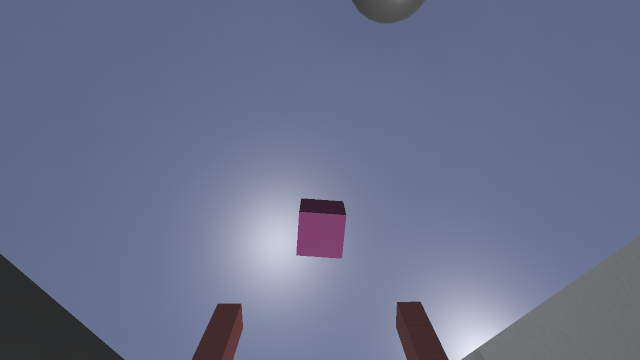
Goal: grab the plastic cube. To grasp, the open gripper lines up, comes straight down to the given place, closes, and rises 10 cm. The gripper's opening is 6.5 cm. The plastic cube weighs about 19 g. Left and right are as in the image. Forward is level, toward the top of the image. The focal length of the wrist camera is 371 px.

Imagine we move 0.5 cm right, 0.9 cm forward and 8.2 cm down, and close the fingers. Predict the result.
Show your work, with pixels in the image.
Open fingertips: [275, 225] and [377, 224]
Their height above the table: 1.0 cm
Way in: clear.
The fingers overlap it by 1.7 cm from their tips.
Width at the pads: 2.7 cm
Once gripped, the pads press on it head-on.
Weight: about 19 g
Center of mass: [320, 227], 0.1 cm horizontally from the middle of where it's gripped
The pads can hold that.
Answer: It's held firmly, and lifts cleanly.

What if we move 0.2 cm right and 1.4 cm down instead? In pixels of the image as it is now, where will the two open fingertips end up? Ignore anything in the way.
[252, 295] and [393, 294]

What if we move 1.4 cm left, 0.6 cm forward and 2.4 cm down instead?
[223, 273] and [357, 271]
